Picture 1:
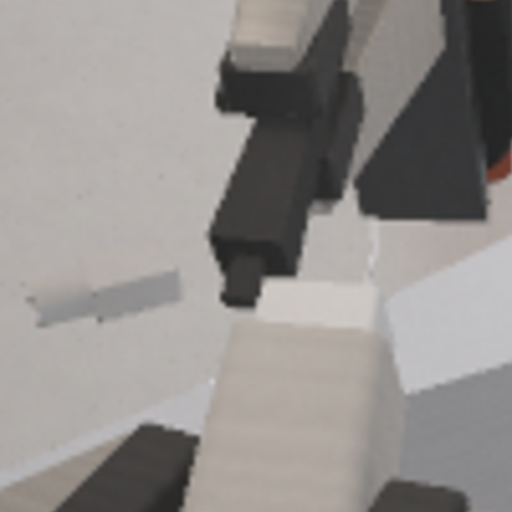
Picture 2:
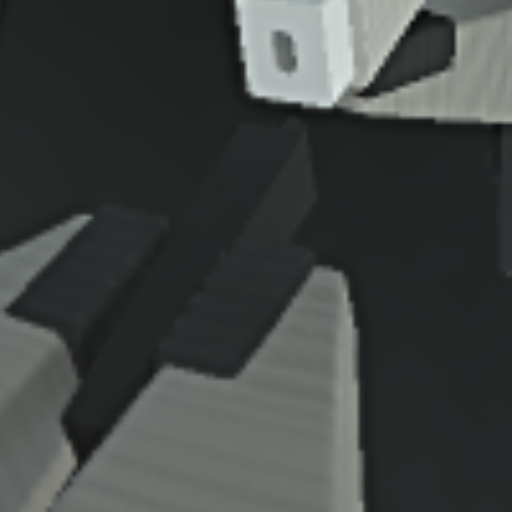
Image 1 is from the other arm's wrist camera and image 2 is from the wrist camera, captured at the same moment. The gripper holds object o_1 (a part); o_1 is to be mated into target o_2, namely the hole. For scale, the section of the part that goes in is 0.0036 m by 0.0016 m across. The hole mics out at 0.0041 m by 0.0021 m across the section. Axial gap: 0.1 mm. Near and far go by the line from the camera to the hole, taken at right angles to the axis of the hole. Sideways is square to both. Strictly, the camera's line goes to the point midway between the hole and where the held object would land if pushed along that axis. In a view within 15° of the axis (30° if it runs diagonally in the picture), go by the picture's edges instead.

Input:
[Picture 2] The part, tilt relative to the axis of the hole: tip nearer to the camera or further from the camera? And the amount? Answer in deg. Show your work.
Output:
If it were straight, the part would be seen about 39° from end-on
It's seen about 38° from end-on
Its back end leans 39 - 38 = 1° nearer to the camera, so its tip points further from the camera
So: further, 1°
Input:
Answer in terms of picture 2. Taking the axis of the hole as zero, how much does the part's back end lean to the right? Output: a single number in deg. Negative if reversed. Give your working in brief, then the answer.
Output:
Tip at (297, 133)
30 mm back along its center line: (161, 346)
If it were straight, that would be at (143, 344)
The difference has a component of 15.0 px to the right
At about 15.81 px/mm, that's 15.0 / 15.81 = 0.9 mm
Its back end leans asin(0.9 / 30) = 2° that way, so its tip points to the left
So: 2
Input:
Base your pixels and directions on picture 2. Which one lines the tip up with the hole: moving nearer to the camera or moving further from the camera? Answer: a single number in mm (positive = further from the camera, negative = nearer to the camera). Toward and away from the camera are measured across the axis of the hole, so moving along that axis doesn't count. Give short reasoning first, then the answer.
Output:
Picture 2: tip at (297, 133), hole at (284, 52)
Picture 1: tip at (239, 303), hole at (330, 314)
Let g be the gap along the axis, d the offset away from picture 2's camera, and s the offset to the right in picture 2
s ≈ 5.1 mm
In picture 2 it looks 4.9 mm out along the axis: 0.6 g + 0.8 d - 0.03 s = 4.9
In picture 1 it looks -1.4 mm out along the axis: 0.78 g - 0.53 d + 0.34 s = -1.4
Solving: g = 0.2 mm, d = 6.2 mm
So: -6.2
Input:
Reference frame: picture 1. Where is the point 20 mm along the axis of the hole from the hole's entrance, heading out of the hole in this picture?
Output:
(367, 156)
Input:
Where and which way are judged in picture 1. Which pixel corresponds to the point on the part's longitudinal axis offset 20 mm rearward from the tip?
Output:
(287, 142)
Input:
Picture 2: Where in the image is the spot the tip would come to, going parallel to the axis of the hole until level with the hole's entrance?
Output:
(298, 132)
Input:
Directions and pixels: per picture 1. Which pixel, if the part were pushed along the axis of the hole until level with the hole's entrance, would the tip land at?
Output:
(238, 304)
